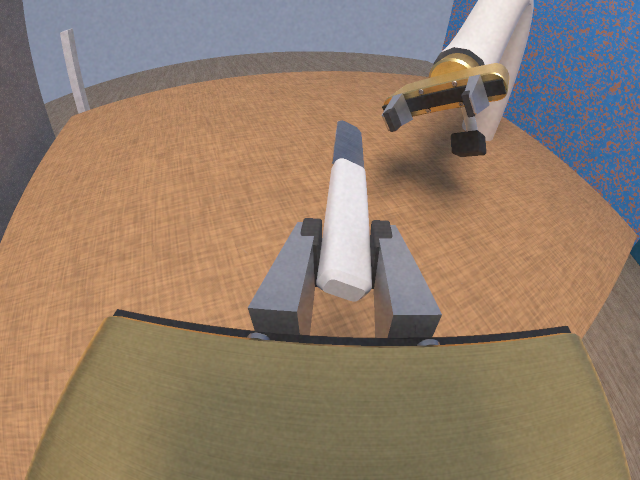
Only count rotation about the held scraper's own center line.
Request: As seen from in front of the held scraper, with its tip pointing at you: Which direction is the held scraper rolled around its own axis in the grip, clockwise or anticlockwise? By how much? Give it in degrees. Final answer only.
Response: Anticlockwise, 26 degrees
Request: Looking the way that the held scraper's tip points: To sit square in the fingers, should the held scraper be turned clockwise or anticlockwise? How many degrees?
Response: Anticlockwise, 26 degrees
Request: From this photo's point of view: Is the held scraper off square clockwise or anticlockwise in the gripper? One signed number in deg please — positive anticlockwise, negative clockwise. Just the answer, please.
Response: -26
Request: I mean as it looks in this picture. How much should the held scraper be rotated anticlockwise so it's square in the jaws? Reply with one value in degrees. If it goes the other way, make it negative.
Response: +26
